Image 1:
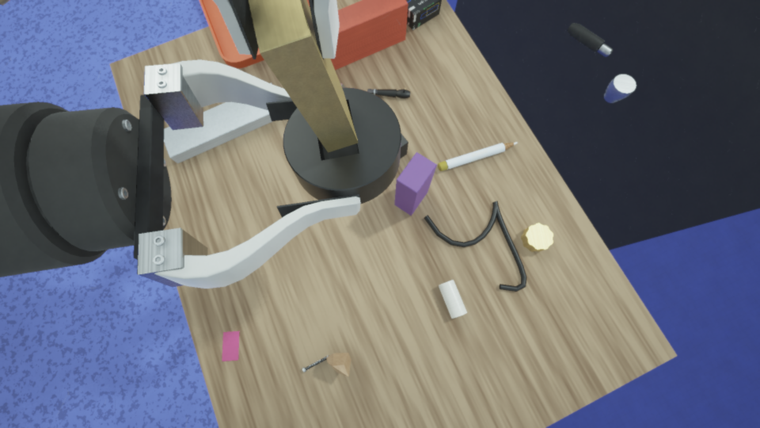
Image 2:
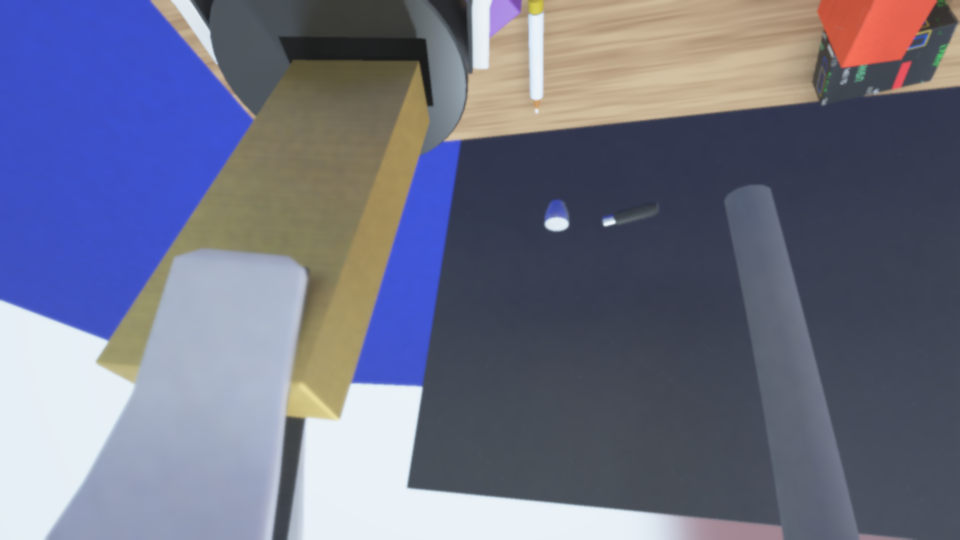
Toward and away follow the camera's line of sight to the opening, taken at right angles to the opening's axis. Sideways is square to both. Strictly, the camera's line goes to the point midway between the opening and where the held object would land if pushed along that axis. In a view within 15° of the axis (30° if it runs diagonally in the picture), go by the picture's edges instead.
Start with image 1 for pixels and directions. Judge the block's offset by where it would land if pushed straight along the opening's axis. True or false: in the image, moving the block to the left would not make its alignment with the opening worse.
True

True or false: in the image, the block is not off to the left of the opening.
True

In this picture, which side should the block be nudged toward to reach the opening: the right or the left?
It should be nudged toward the left.

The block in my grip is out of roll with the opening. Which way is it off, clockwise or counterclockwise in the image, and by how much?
Counterclockwise, by 4°.

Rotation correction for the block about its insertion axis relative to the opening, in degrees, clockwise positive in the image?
+4

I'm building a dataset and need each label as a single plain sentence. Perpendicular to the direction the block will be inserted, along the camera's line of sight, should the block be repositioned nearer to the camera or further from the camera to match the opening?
It should be repositioned nearer to the camera.

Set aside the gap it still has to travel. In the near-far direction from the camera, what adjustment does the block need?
Move it nearer the camera.

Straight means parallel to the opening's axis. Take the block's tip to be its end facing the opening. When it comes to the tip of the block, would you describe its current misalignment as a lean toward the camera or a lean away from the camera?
Away

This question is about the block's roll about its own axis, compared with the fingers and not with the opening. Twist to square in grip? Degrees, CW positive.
+19°

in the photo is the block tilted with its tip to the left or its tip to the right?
right
